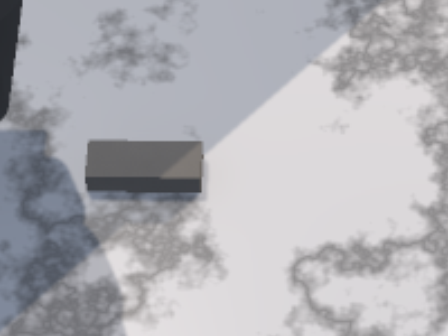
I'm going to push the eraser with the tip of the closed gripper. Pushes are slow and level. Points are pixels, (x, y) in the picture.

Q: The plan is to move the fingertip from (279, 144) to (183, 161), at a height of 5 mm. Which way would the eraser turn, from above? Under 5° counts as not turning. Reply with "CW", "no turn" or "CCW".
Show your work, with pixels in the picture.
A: In the picture, it goes mostly left.
The center of mass is at (144, 166).
The push's line passes through the center of mass.
Pushing left, through the center of mass, slides it with almost no turn.
Answer: no turn
